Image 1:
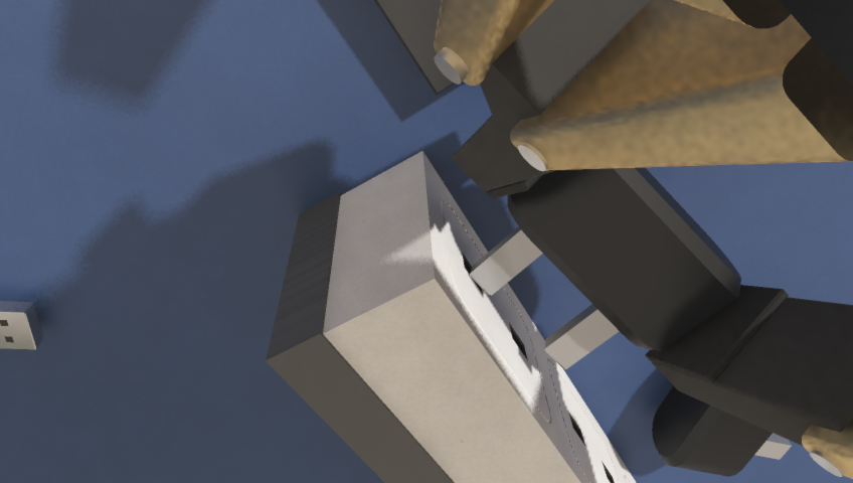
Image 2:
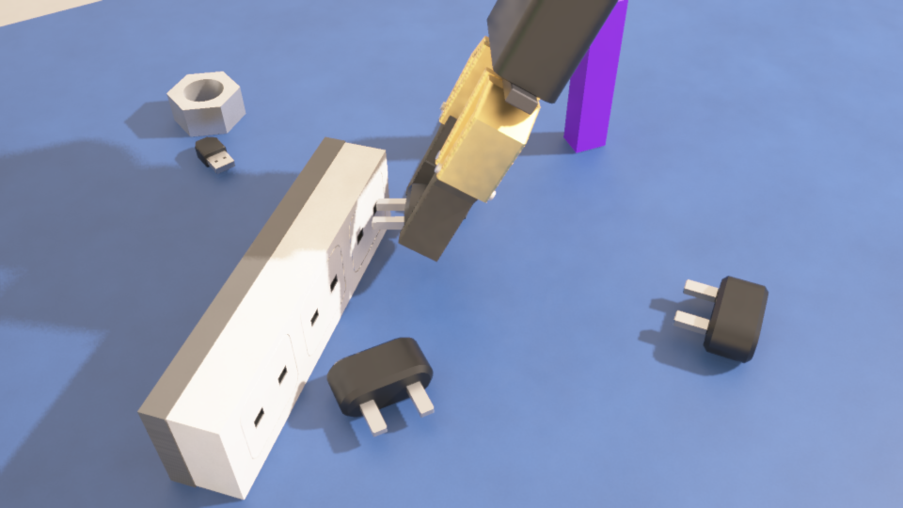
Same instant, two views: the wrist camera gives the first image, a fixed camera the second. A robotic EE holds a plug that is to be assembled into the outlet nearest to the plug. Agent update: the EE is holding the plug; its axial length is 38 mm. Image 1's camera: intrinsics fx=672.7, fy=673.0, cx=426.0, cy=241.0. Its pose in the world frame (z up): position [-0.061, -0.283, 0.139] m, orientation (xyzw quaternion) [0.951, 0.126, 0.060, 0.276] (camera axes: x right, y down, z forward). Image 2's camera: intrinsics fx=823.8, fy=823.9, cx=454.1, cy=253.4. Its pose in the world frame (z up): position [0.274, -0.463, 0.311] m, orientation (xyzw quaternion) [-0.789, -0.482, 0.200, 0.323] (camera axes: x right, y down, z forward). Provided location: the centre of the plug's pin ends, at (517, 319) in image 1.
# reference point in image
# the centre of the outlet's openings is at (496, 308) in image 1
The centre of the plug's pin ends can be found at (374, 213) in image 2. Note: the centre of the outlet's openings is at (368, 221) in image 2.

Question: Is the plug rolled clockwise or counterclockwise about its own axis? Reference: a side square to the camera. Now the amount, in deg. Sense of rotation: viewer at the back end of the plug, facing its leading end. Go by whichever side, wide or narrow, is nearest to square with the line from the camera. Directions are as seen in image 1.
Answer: Counterclockwise, 18°
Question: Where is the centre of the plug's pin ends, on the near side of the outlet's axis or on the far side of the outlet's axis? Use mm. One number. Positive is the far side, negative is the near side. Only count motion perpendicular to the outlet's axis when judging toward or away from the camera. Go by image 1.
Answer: -5.0
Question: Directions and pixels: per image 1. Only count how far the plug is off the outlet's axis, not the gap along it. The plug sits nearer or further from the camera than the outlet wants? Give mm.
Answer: Nearer, 5.0 mm.
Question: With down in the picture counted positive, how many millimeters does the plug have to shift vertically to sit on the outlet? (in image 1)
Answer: -3.9 mm
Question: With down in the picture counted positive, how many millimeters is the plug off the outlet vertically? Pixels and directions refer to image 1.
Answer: 3.9 mm
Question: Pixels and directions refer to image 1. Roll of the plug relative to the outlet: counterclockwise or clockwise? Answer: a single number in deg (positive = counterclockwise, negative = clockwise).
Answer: -18
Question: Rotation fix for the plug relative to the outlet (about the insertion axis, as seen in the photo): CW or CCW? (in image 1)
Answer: CCW
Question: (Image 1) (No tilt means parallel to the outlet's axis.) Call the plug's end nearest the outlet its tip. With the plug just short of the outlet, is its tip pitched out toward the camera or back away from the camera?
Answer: Back away from the camera
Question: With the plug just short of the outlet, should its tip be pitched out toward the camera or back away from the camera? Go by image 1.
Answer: Out toward the camera
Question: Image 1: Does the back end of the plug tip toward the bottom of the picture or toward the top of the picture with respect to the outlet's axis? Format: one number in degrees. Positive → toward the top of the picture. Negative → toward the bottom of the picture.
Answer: +13
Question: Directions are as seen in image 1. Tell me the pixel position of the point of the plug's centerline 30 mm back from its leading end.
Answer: (634, 226)
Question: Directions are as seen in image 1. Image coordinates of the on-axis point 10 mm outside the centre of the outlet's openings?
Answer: (538, 288)
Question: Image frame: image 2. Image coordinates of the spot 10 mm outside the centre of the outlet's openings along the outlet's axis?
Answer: (386, 225)
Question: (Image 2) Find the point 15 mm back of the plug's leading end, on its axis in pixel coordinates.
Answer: (404, 213)
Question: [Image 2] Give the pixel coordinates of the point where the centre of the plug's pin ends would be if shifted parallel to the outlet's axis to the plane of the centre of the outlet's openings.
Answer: (367, 212)
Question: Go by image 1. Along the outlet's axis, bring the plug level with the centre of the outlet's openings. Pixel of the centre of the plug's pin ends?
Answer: (499, 327)
